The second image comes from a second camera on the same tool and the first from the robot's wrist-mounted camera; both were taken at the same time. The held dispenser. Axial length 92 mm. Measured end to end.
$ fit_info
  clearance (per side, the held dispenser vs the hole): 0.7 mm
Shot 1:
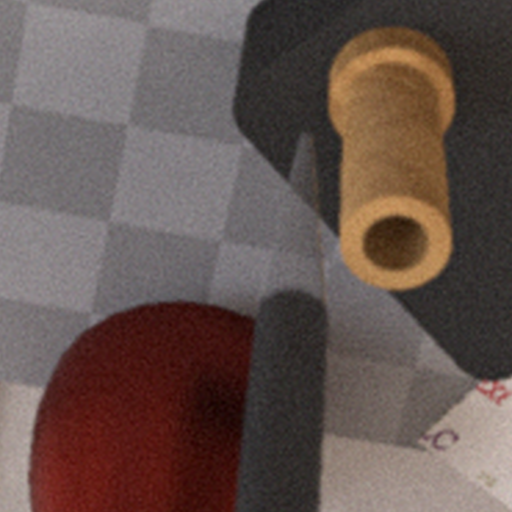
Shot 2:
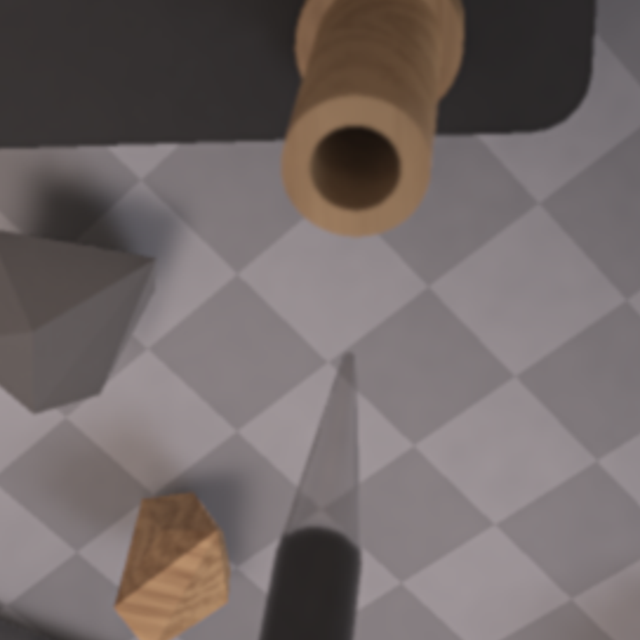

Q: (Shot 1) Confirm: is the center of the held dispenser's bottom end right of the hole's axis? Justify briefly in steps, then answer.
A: Tip at x=306, y=138, hole at x=395, y=243
Gap along the axis ≈ 1.3 mm
Pushed straight in, it lands at x=306, y=131
Its miss has a component of 90.8 px left
Scale that way ≈ 8.78 px/mm
Offset = 90.8 / 8.78 = 10.3 mm
=> no
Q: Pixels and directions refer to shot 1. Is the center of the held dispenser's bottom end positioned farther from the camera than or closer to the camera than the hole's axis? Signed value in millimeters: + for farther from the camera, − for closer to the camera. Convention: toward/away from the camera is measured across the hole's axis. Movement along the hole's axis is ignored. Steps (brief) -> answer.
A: Shot 1: tip at x=306, y=138, hole at x=395, y=243
Shot 2: tip at x=348, y=358, hole at x=355, y=168
Let g be the gap along the axis, d the offset away from shot 1's camera, and s the offset to the right in shot 1
s ≈ -10.3 mm
In shot 1 it looks -11.4 mm out along the axis: 0.6 g + 0.8 d + 0.04 s = -11.4
In shot 2 it looks 16.8 mm out along the axis: 0.41 g - 0.82 d - 0.4 s = 16.8
Solving: g = 1.4 mm, d = -14.8 mm
=> -14.8
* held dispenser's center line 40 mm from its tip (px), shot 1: x=286, y=401
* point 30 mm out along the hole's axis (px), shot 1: x=401, y=439
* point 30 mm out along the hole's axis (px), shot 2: x=321, y=349
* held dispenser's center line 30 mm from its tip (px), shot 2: x=317, y=563
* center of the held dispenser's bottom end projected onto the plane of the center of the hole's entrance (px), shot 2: x=350, y=351
